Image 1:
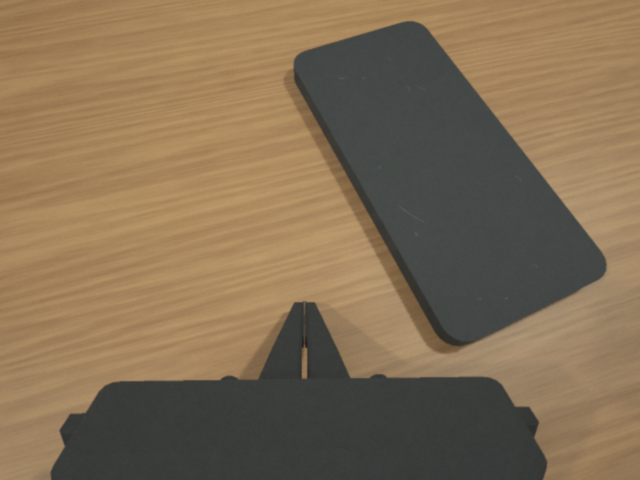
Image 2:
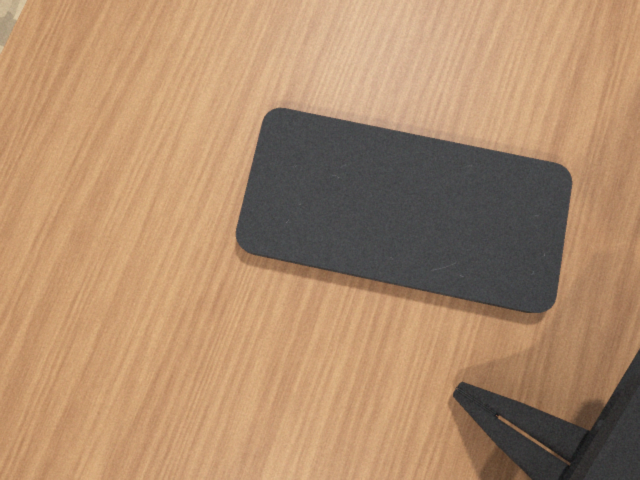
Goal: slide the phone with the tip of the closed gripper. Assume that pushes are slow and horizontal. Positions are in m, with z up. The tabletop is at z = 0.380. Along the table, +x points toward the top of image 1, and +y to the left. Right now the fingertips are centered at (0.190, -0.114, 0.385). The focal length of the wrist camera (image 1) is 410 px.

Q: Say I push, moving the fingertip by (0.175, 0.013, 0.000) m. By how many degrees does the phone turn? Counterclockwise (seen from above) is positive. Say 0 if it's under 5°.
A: 0
